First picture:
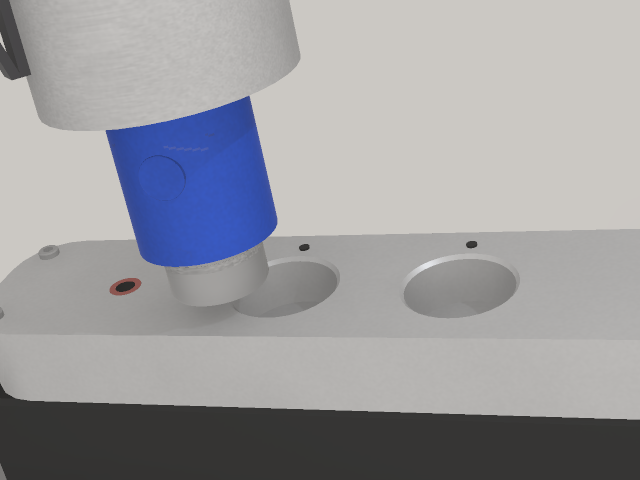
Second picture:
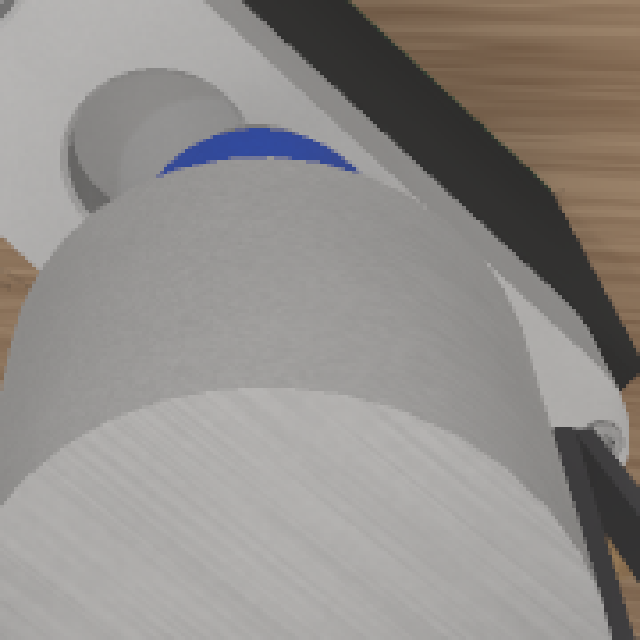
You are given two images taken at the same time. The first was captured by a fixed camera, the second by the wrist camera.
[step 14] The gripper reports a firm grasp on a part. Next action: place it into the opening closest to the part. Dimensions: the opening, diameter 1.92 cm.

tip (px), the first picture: (221, 283)
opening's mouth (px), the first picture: (283, 285)
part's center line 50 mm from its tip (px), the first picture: (150, 6)
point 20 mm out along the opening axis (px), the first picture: (261, 186)
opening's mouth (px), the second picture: (157, 161)
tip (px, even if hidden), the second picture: (258, 199)
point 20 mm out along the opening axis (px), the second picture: (155, 235)
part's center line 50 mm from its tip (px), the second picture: (269, 484)
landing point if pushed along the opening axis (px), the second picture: (257, 186)
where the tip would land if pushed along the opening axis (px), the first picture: (225, 301)

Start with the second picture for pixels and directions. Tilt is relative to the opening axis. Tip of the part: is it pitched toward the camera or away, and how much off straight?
Toward, 4.3°

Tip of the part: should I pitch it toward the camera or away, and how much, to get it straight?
Away, 4.3°

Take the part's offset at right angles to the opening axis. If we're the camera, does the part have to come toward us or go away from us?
toward us

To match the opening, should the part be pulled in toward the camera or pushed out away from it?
Pulled in

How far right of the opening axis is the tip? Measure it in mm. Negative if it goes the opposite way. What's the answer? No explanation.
10

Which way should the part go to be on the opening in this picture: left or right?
left

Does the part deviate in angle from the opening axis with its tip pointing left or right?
right

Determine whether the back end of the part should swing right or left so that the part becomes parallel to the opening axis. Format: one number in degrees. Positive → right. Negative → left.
1.7

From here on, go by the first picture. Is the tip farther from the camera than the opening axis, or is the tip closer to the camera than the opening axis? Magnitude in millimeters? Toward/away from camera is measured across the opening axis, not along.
closer, 1 mm

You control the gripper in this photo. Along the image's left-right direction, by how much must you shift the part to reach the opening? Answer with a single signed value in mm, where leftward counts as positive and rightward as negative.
-11 mm

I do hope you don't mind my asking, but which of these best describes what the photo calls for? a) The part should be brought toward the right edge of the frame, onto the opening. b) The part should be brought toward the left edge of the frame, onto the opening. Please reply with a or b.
a
